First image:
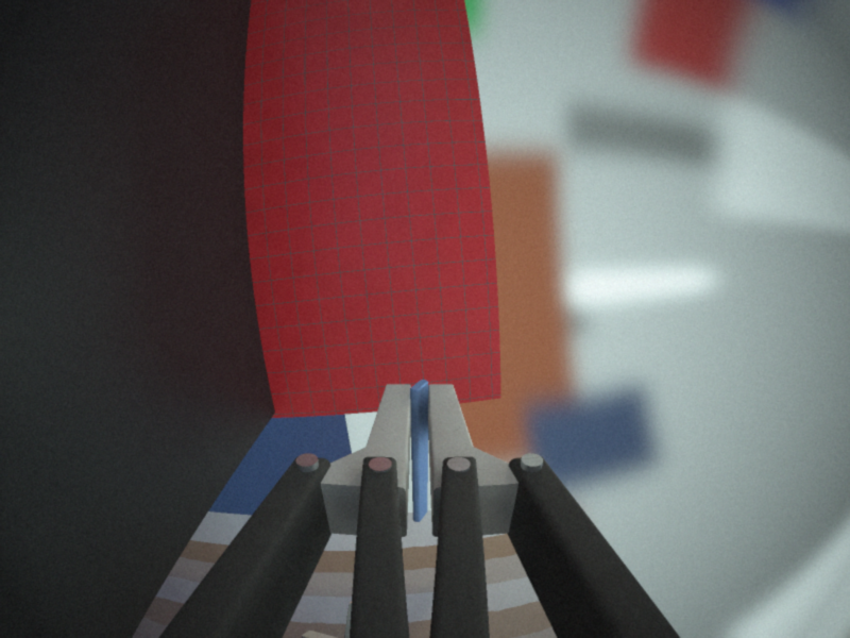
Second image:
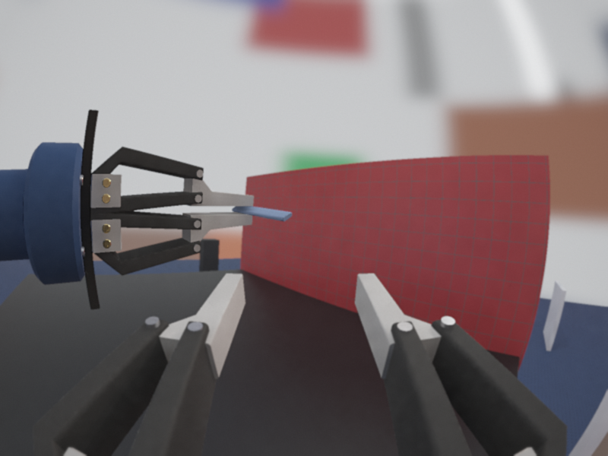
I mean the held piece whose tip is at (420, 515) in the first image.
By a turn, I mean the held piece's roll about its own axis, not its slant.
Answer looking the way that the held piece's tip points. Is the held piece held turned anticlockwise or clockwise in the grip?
Clockwise
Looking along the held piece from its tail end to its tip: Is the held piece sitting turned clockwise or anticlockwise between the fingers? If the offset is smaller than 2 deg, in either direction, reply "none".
Clockwise
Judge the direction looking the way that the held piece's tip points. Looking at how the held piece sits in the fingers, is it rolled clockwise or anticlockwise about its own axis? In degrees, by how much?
27.8 deg clockwise
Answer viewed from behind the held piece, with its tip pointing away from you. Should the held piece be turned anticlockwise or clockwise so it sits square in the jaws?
Anticlockwise
